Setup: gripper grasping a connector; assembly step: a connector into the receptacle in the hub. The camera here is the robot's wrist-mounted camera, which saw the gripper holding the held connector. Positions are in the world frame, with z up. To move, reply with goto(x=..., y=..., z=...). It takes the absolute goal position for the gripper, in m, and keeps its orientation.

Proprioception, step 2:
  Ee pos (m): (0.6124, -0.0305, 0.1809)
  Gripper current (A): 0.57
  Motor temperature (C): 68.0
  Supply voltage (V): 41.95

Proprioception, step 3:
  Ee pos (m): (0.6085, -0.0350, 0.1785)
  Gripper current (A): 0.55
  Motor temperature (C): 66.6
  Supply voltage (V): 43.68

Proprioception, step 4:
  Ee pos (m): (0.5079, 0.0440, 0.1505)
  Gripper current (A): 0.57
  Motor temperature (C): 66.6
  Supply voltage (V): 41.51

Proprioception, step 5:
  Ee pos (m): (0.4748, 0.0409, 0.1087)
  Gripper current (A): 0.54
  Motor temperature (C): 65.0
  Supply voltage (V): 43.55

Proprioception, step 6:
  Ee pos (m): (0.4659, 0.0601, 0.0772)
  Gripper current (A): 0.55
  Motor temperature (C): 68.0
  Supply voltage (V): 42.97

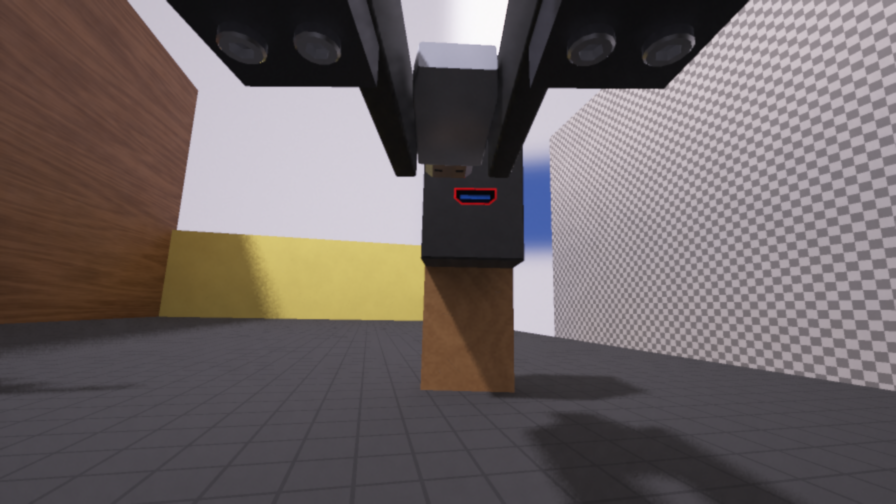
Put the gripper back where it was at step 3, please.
goto(x=0.6085, y=-0.0350, z=0.1785)
